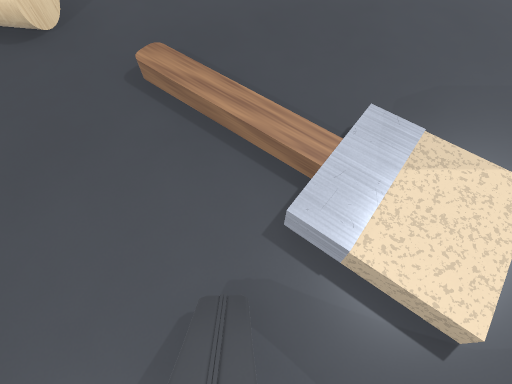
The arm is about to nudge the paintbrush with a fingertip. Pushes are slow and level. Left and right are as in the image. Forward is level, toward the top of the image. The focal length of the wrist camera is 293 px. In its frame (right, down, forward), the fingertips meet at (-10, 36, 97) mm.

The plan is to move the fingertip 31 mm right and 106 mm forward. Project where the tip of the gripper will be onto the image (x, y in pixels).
(295, 83)

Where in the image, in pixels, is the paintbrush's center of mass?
(337, 164)

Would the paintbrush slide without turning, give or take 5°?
No.
